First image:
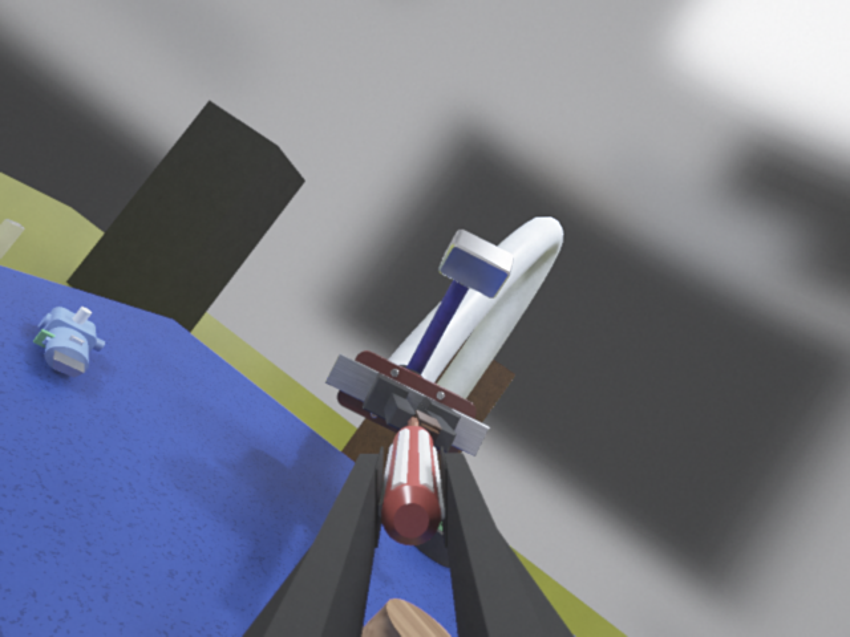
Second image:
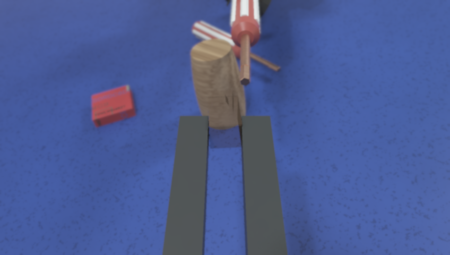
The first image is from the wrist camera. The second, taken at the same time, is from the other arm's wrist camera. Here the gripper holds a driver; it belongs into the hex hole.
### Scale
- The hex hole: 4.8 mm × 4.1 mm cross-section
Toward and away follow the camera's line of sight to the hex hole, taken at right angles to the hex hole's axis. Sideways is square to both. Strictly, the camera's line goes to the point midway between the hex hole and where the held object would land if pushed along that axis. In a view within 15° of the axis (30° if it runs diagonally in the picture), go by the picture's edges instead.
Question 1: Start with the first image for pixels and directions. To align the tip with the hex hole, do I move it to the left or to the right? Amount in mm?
3.0 mm right
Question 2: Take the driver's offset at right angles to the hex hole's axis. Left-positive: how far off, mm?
3.0 mm
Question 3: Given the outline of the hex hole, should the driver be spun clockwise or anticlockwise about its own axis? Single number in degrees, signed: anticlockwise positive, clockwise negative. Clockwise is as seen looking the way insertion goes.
-16.1
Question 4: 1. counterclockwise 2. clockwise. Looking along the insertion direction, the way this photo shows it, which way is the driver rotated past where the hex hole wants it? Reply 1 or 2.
1
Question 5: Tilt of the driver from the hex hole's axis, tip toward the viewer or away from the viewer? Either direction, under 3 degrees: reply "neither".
away
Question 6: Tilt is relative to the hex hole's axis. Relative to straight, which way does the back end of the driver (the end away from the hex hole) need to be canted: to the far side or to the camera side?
Far side
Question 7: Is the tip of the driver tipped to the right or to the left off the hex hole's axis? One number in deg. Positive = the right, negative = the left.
4.0
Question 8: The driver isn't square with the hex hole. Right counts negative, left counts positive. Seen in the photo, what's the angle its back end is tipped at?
4.0°
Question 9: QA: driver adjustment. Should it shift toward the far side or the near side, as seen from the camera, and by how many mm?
Far side, 10.1 mm
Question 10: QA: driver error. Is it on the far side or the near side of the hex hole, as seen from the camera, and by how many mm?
Near side, 10.1 mm
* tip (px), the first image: [413, 421]
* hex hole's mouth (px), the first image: [427, 437]
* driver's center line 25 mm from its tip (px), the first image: [413, 434]
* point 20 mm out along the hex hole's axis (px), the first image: [432, 451]
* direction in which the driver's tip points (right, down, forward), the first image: [-0.02, -0.01, 1.00]
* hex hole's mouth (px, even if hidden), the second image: [221, 98]
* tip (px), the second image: [245, 81]
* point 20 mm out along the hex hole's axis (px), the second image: [219, 72]
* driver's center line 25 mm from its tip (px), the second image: [245, 52]
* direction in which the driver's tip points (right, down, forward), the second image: [-0.04, 0.62, -0.78]
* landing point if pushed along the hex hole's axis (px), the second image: [246, 87]
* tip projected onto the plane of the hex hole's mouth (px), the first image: [412, 419]
